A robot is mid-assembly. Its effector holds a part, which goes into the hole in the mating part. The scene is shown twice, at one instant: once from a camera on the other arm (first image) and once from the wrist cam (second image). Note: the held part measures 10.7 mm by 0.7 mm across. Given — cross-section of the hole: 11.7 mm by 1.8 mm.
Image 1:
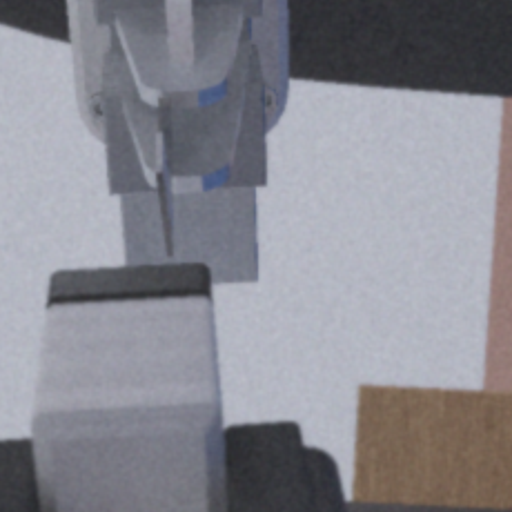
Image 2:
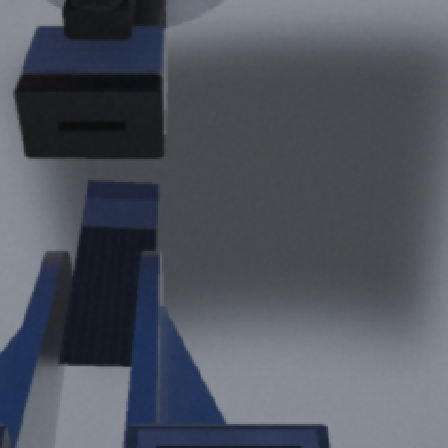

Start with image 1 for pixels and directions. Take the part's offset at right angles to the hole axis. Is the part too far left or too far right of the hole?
right

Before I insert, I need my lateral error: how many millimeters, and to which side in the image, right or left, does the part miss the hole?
2.9 mm, right

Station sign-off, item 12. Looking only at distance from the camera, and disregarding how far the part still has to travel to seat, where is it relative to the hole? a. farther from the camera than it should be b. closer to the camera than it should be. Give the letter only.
b

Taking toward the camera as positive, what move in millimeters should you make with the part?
-7.5 mm
